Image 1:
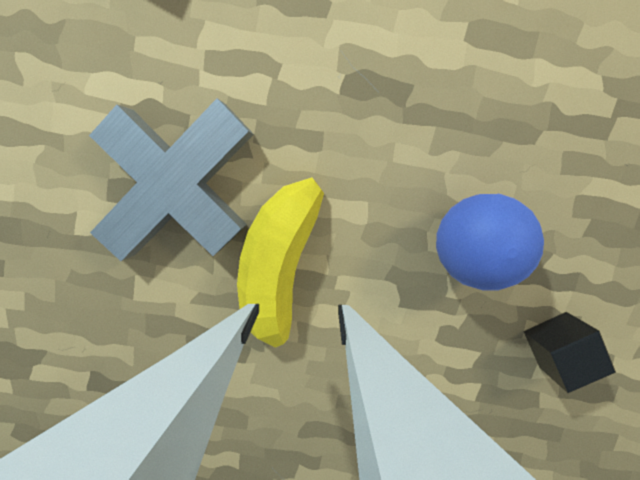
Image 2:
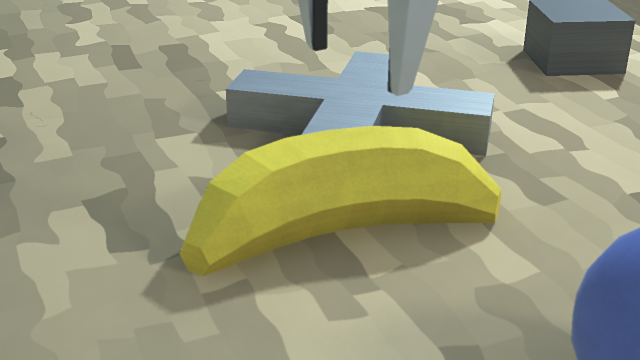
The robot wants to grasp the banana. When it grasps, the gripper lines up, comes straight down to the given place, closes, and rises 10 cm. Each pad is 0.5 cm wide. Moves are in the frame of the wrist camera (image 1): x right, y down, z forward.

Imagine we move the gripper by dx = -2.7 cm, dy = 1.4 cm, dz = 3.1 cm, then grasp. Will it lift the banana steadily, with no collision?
No

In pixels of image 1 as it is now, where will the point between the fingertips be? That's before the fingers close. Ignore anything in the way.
[253, 322]

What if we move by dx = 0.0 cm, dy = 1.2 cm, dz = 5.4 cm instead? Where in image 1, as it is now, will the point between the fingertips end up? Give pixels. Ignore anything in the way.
[304, 310]

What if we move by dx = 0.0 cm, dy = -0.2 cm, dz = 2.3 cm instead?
[301, 295]

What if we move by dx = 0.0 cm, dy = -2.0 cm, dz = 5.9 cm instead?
[304, 258]

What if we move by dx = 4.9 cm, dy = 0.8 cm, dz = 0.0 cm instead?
[402, 325]

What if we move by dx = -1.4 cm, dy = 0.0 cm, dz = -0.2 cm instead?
[268, 308]

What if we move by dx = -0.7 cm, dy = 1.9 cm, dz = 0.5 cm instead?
[284, 346]

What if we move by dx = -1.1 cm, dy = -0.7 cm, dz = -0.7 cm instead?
[273, 296]
